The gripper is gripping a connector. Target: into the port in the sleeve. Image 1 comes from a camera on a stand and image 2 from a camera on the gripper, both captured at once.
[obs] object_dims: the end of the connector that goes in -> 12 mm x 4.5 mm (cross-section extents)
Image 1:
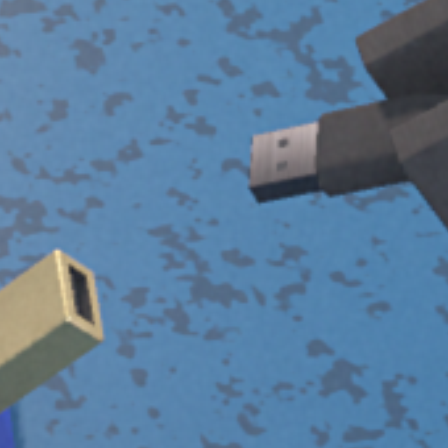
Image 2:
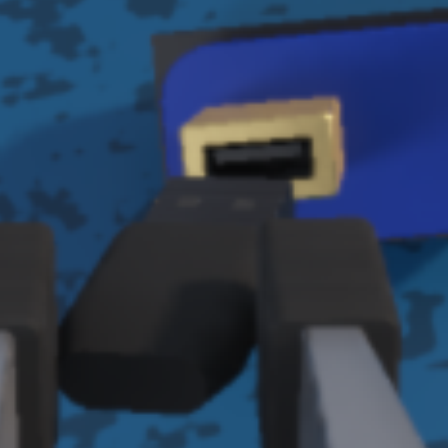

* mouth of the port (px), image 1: (81, 294)
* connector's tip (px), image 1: (254, 170)
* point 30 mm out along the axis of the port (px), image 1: (211, 202)
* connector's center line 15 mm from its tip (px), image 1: (341, 152)
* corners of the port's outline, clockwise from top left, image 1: (67, 262), (86, 275), (95, 326), (75, 313)
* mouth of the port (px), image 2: (258, 161)
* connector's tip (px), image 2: (232, 197)
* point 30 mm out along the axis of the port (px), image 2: (239, 188)
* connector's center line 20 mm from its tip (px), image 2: (177, 299)
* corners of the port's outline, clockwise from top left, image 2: (201, 144), (312, 135), (315, 178), (205, 187)
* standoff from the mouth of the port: 40 mm
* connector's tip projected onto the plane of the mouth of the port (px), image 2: (258, 160)
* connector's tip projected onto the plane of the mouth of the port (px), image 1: (80, 293)

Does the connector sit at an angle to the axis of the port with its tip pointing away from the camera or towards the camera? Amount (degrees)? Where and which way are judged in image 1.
3.7° towards

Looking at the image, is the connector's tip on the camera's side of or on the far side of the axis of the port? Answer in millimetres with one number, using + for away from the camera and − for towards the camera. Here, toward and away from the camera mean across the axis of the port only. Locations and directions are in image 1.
0

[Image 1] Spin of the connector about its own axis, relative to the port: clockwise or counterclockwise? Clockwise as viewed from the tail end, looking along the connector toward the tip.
clockwise
